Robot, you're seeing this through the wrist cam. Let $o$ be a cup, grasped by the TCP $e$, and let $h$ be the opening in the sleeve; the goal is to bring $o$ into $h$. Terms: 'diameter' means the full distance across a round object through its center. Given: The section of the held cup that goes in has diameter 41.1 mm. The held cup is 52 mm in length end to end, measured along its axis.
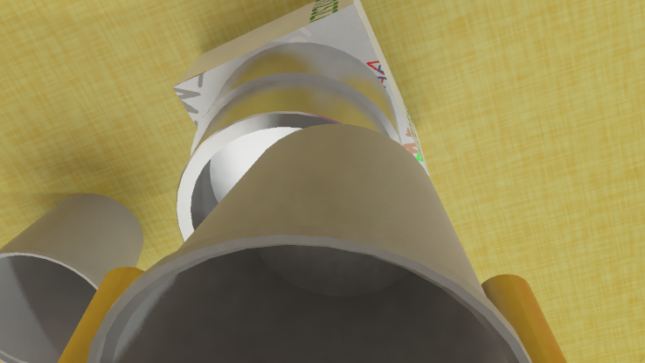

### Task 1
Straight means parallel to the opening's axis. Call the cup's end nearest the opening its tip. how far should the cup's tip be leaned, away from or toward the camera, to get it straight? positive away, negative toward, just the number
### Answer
-2°
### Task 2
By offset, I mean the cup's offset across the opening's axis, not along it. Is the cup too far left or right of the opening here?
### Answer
right
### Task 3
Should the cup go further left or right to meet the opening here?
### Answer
left
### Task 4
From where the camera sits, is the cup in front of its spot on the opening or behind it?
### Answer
in front
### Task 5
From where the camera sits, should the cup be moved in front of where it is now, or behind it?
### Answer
behind
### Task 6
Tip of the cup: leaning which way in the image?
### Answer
Right
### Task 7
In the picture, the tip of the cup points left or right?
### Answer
right
